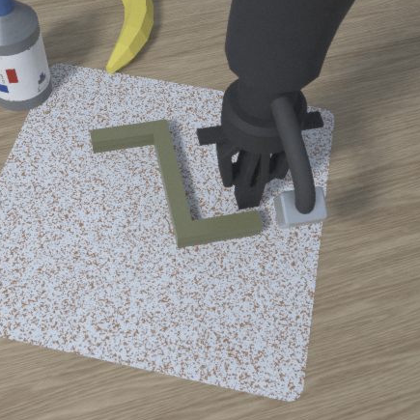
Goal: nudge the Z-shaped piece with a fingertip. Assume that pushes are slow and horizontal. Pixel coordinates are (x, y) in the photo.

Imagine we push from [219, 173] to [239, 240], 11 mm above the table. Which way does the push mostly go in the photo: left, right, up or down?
down

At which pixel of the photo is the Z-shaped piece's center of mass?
[171, 180]

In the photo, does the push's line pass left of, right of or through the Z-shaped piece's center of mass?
Right of it

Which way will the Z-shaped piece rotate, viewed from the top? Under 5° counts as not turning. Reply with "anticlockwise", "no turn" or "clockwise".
clockwise
